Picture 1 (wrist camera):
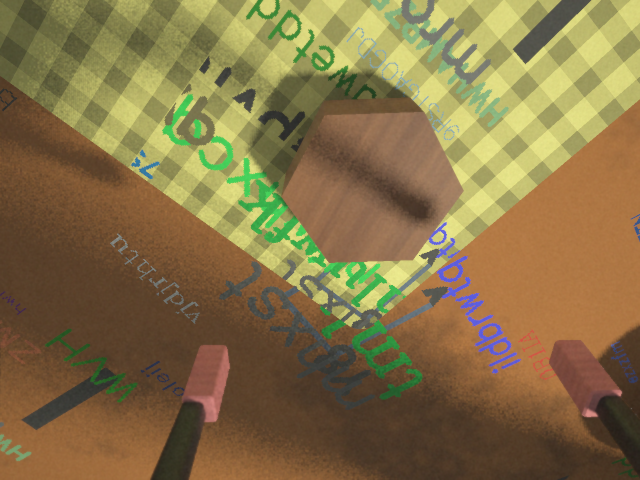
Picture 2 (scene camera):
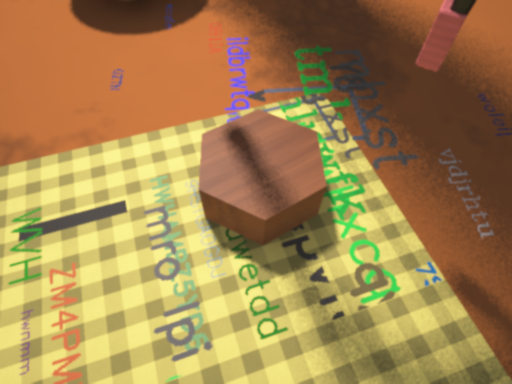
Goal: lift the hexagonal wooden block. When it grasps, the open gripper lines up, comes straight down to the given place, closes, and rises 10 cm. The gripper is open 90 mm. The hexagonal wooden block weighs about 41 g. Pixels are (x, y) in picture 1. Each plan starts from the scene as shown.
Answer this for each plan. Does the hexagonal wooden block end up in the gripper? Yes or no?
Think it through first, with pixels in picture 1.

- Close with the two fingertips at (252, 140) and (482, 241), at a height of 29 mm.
Way in: clear.
Between the pads: nothing. They close 4 mm short of it.
Answer: No

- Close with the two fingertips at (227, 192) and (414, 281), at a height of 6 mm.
Way in: clear.
The fingers overlap it by 20 mm from their tips.
They only catch its edge, so the first finger pushes it aside.
Answer: No

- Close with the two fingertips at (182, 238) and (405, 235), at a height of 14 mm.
Way in: a finger hits the hexagonal wooden block at (413, 239).
Answer: No
